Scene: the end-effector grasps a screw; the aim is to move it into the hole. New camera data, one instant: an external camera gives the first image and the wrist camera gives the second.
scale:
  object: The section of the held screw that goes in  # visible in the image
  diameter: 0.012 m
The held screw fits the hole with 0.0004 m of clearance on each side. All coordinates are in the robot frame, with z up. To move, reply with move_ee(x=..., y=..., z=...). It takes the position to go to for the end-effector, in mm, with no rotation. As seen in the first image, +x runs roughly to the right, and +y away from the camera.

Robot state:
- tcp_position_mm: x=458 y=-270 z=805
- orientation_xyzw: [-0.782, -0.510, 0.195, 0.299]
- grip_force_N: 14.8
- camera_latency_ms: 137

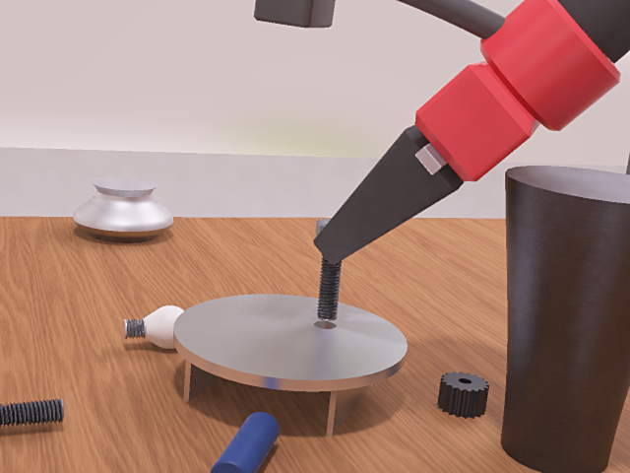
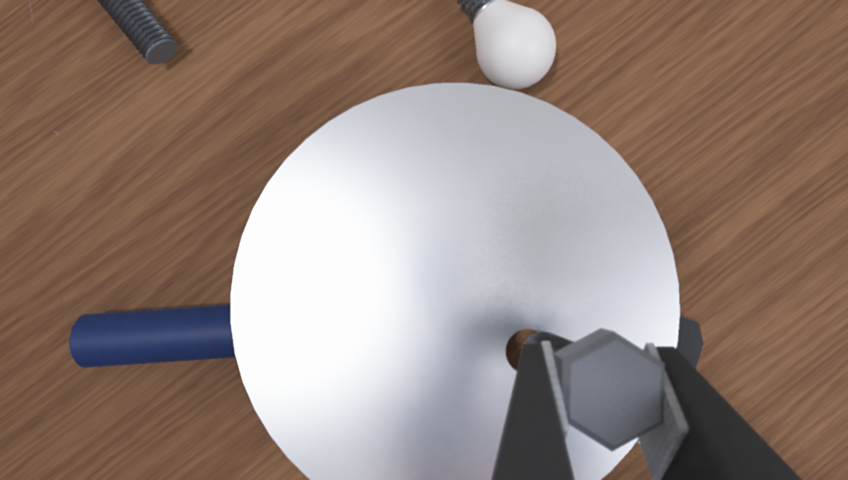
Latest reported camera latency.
137 ms
